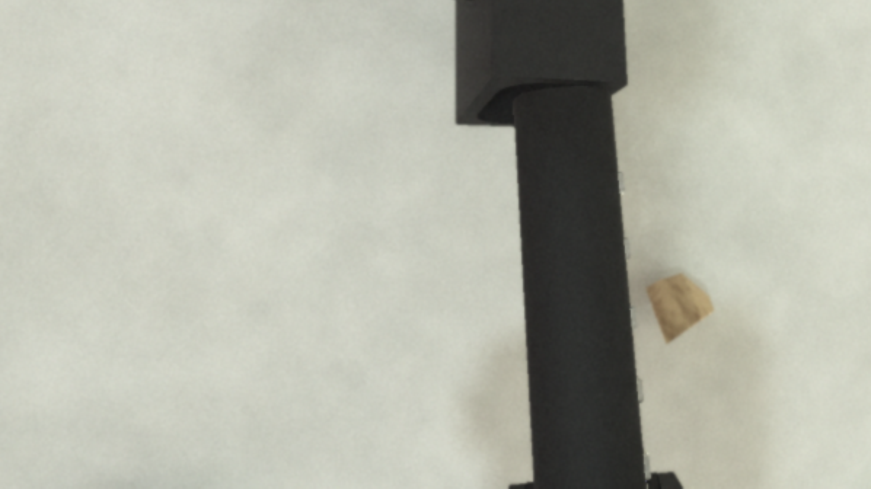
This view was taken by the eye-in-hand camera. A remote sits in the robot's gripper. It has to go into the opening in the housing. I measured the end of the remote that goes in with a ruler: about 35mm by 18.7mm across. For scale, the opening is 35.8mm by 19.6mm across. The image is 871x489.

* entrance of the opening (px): (533, 106)
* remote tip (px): (563, 113)
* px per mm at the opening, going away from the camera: 1.1
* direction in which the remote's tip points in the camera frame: [-0.07, -0.96, 0.26]
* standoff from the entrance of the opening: 2 mm
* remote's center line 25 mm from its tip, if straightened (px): (567, 237)
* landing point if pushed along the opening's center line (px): (563, 103)
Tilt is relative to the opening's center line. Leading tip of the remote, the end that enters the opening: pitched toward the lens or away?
Away
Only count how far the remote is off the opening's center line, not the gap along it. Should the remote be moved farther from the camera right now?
Yes
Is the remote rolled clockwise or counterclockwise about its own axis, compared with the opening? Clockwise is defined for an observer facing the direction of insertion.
counterclockwise
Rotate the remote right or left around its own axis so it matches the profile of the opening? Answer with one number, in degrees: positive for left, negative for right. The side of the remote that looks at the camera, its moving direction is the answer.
-18
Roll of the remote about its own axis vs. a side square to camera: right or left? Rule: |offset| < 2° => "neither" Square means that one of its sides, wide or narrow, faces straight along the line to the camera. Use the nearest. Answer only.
neither
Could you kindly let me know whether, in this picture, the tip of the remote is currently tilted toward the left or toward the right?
The tip is tilted toward the left.
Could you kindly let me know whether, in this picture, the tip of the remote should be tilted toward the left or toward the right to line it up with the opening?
The tip should be tilted toward the right.
